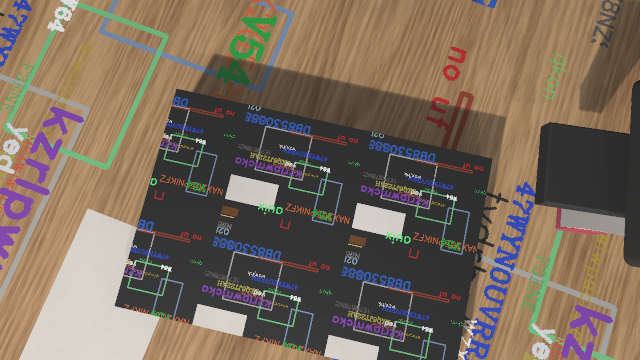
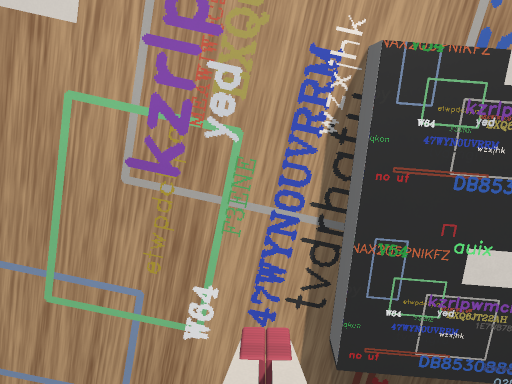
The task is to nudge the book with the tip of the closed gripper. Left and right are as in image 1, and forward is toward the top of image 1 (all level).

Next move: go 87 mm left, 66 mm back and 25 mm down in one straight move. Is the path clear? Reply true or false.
true
